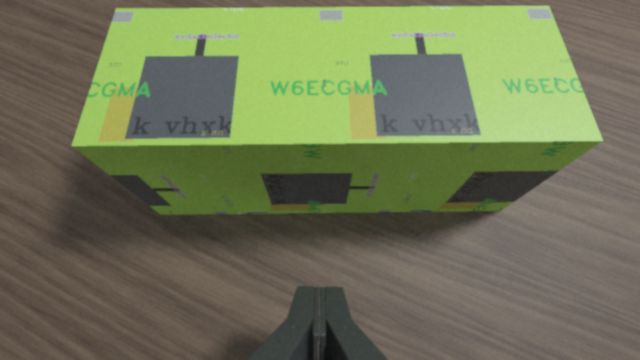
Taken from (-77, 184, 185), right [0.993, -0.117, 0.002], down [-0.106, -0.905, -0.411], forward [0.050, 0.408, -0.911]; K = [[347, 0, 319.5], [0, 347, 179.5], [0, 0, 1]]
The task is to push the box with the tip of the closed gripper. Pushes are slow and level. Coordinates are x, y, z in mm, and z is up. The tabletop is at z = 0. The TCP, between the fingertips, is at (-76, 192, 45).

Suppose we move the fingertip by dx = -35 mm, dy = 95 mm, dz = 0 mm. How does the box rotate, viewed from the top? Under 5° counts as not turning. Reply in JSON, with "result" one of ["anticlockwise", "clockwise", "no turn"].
{"result": "clockwise"}
